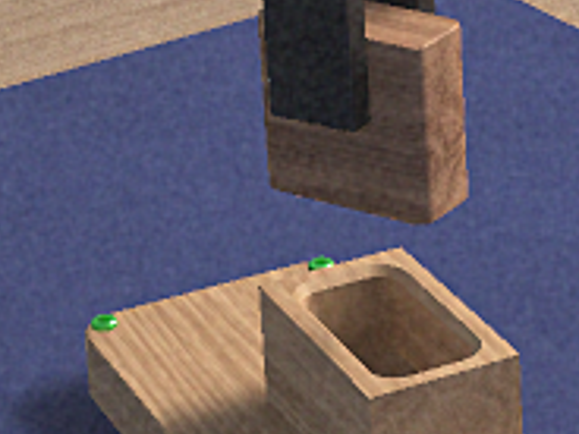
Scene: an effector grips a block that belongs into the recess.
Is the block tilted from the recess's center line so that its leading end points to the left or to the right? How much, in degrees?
0°

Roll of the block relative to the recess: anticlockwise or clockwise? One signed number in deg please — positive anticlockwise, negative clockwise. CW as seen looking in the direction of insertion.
30

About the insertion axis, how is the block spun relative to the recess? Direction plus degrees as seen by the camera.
CCW 30°

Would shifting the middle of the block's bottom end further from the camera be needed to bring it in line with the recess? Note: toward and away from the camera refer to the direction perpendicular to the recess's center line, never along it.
No

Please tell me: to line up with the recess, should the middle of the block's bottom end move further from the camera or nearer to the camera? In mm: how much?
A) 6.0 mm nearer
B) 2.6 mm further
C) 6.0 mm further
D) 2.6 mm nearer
A

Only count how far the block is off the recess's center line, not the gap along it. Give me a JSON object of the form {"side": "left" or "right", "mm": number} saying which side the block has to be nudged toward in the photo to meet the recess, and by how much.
{"side": "right", "mm": 2.2}

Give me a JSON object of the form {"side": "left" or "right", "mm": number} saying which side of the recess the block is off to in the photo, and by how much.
{"side": "left", "mm": 2.2}

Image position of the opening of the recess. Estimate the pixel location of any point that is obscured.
(386, 318)

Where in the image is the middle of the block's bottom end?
(368, 191)

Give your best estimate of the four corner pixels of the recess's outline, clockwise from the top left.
(294, 289), (387, 263), (481, 349), (384, 378)

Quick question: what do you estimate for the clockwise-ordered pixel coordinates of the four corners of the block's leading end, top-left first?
(265, 187), (313, 157), (471, 196), (425, 227)

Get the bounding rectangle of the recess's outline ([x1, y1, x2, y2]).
[294, 263, 481, 378]

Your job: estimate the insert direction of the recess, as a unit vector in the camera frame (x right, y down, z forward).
[0.00, 0.94, 0.35]

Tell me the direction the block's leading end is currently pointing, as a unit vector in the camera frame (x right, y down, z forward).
[0.00, 0.94, 0.35]

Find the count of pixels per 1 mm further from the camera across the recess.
2.3

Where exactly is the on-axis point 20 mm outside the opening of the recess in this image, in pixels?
(381, 233)

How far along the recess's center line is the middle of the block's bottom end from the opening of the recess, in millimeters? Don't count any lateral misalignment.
26.8 mm

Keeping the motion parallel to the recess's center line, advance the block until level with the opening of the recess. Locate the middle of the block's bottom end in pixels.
(374, 306)

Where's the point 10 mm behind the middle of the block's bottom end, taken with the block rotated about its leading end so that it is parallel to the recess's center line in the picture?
(365, 148)
